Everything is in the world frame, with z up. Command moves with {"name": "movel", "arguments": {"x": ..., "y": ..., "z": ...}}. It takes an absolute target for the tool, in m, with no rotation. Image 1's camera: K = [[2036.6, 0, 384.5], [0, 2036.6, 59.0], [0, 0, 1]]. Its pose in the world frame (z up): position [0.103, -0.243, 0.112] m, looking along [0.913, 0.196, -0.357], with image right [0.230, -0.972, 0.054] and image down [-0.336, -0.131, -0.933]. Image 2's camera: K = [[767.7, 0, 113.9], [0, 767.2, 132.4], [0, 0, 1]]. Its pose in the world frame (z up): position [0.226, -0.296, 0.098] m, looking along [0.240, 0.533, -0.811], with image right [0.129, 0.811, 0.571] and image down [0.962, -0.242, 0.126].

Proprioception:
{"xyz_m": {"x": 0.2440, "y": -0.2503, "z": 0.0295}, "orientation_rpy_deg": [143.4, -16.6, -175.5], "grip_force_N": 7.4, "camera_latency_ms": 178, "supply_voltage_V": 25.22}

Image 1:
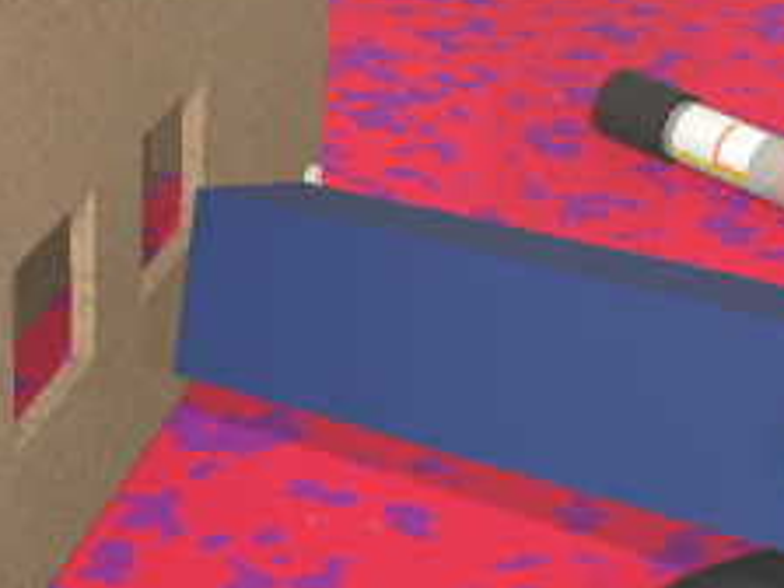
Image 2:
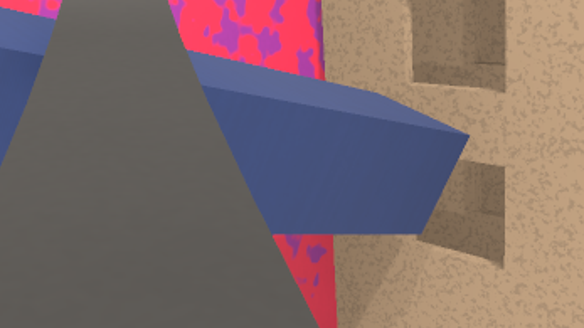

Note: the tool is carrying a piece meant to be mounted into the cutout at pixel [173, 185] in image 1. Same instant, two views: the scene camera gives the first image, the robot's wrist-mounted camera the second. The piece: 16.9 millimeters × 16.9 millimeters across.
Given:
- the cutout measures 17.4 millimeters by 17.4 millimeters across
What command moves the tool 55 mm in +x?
{"name": "movel", "arguments": {"x": 0.2990, "y": -0.2503, "z": 0.0295}}
